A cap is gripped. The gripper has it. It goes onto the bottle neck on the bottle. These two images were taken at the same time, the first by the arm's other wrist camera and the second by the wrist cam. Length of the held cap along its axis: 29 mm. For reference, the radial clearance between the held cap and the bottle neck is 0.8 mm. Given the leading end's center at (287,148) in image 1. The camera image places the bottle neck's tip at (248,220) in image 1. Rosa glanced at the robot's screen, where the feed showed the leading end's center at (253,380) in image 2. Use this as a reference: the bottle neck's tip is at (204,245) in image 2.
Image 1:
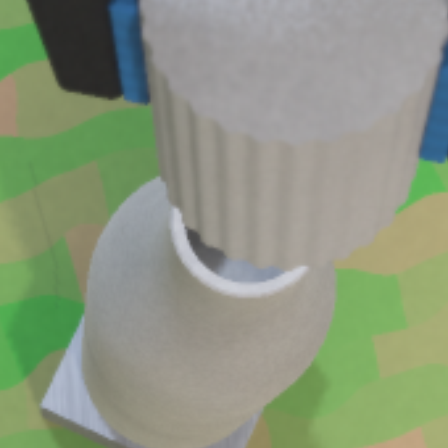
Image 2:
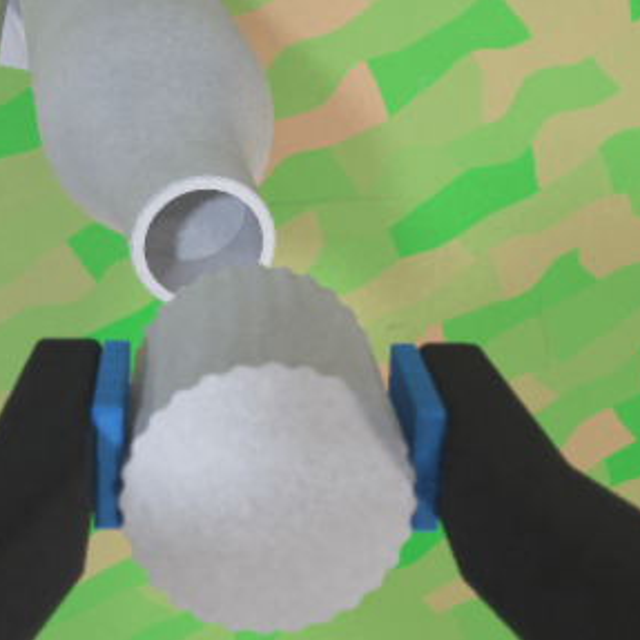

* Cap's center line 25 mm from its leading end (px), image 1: (294,22)
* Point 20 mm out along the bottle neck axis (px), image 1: (269,180)
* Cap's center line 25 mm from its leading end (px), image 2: (266,484)
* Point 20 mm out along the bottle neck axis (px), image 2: (230,317)
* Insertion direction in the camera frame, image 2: [-0.18, -0.45, 0.87]
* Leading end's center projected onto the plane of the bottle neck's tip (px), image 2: (204,246)
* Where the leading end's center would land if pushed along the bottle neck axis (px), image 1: (248,221)
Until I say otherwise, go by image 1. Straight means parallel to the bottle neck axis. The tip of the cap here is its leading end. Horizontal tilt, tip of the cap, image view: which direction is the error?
Right
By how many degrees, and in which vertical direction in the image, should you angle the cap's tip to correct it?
9° up
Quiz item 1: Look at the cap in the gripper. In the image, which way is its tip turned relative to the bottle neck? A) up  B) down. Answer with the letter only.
B
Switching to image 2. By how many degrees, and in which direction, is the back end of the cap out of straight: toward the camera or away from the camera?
10°, toward the camera
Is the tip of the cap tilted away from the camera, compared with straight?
Yes
